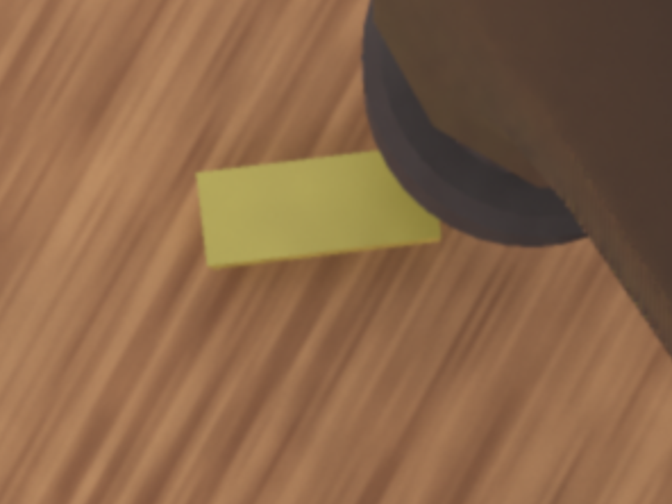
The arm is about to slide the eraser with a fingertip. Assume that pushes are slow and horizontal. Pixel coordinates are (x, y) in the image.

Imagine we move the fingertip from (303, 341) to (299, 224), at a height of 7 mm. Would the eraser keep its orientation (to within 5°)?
No.
